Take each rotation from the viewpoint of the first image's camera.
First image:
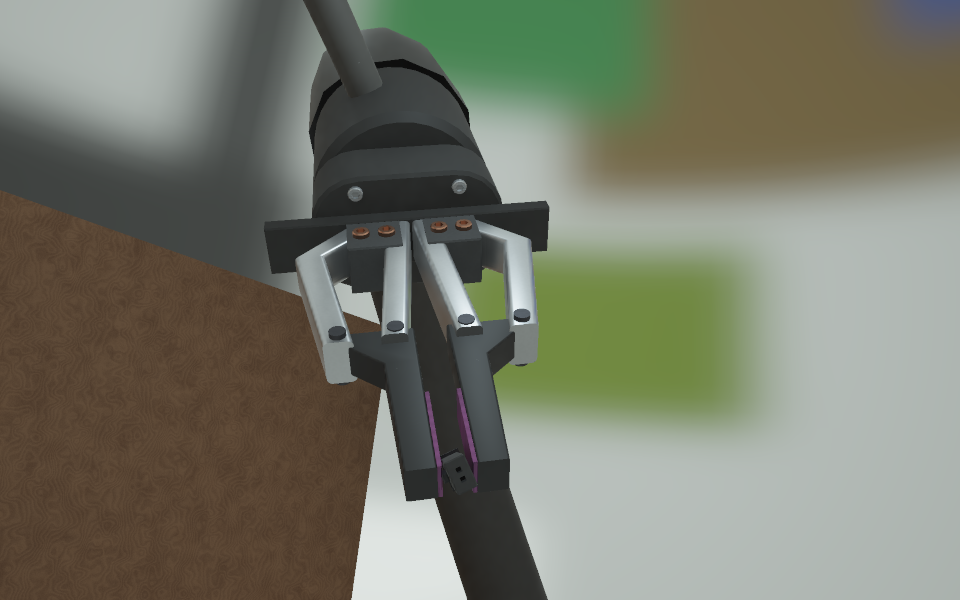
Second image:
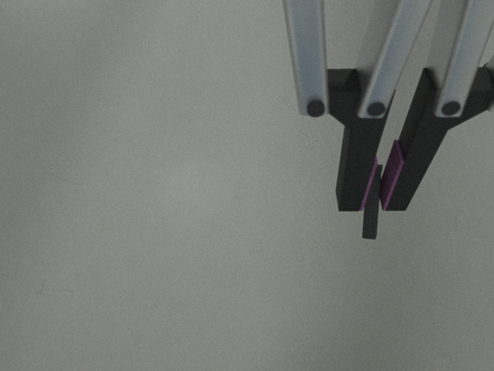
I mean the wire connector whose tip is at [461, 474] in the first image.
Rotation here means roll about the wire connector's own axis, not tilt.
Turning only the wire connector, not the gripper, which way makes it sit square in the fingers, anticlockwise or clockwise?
clockwise
